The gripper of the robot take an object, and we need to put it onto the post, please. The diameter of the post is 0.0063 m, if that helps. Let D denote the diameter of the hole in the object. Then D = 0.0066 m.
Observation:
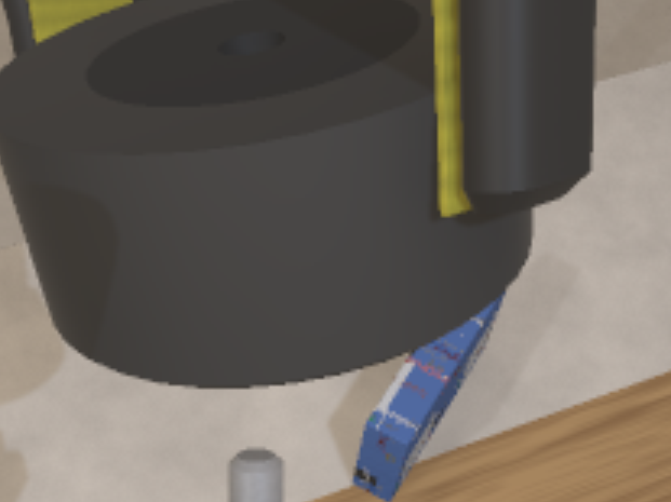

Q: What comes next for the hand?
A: Swing the object's rear end 9 deg right and 15 deg away from the camera, pivoting on its leading end. Move the object 3.7 mm left and 3.9 mm toward the camera. Then push it straight on.

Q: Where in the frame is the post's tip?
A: (255, 454)

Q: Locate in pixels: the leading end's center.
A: (287, 259)

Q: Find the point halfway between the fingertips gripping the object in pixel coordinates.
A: (272, 192)

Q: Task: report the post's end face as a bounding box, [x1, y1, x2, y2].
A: [236, 448, 275, 461]

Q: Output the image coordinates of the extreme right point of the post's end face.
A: (275, 454)

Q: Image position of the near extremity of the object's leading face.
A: (304, 386)

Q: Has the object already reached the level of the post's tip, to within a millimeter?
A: no

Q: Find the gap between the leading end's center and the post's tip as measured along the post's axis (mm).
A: 20.6

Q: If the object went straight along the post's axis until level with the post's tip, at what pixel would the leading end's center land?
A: (288, 443)
